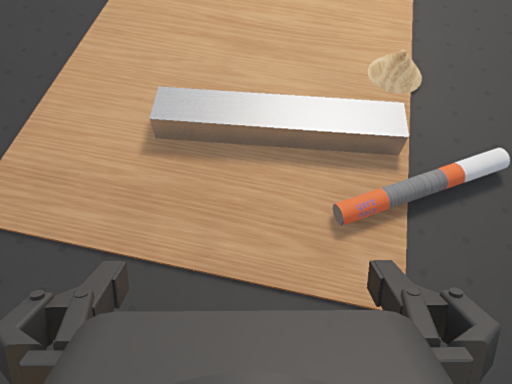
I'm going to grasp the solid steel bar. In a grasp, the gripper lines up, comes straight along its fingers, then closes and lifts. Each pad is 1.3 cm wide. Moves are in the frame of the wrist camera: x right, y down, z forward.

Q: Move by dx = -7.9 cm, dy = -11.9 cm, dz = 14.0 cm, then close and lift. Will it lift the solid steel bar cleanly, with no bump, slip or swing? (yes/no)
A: no

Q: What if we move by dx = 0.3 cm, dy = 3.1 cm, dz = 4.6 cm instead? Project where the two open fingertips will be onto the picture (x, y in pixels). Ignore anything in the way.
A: (161, 316) and (350, 314)

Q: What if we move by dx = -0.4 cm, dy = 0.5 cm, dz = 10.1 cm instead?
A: (169, 252) and (321, 251)

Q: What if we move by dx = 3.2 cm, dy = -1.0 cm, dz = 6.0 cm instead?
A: (217, 236) and (394, 236)

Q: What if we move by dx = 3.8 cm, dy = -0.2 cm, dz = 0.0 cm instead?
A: (217, 270) and (456, 269)

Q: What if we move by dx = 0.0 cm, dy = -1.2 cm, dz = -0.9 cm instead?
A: (120, 250) and (374, 249)

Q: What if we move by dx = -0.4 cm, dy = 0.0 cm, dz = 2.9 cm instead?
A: (137, 263) and (342, 262)
